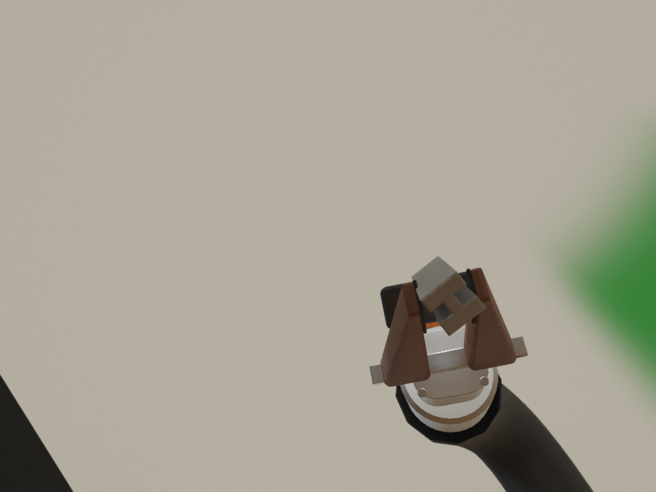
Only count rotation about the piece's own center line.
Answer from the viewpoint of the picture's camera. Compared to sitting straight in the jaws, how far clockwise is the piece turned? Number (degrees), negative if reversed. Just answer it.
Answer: -26
